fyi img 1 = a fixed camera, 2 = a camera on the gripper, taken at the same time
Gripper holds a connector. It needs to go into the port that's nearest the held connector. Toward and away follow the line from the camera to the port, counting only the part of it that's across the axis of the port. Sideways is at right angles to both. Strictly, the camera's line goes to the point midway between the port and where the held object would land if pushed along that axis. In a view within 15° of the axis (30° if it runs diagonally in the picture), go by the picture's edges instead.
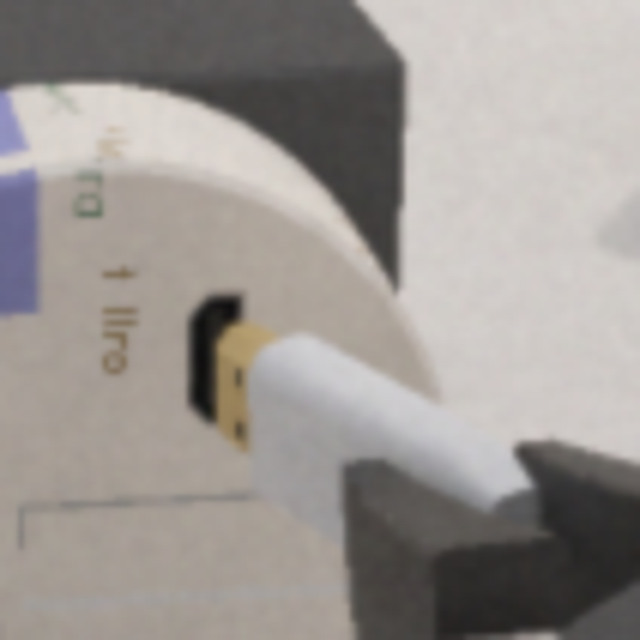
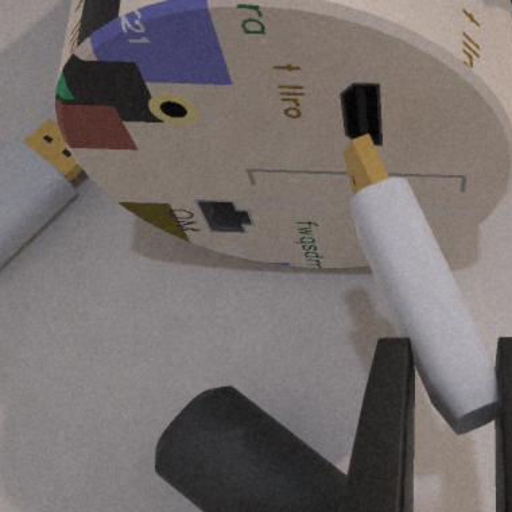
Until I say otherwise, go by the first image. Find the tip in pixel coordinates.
(233, 385)
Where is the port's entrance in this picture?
(215, 359)
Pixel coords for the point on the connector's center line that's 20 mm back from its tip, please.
(348, 454)
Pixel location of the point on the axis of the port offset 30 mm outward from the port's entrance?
(270, 477)
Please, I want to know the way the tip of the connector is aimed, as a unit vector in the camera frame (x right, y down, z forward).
[-0.50, -0.26, 0.83]
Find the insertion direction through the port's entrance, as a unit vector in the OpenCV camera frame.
[-0.10, -0.30, 0.95]
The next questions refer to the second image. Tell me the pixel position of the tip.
(359, 164)
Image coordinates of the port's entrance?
(362, 115)
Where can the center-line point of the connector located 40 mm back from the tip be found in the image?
(463, 387)
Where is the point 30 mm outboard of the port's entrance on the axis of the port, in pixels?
(353, 284)
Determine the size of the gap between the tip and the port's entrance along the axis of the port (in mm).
10 mm
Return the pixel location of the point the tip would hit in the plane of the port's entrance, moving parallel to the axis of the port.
(362, 110)
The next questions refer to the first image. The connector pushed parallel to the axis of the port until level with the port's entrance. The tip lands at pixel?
(216, 349)
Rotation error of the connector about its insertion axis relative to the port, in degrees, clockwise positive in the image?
-3
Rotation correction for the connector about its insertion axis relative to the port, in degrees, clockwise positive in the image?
+3
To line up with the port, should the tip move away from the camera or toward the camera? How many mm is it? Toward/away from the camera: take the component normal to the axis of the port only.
away, 1 mm
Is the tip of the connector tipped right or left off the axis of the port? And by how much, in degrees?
left, 22 degrees
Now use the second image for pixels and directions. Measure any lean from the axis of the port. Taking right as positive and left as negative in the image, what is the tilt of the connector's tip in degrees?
-24°
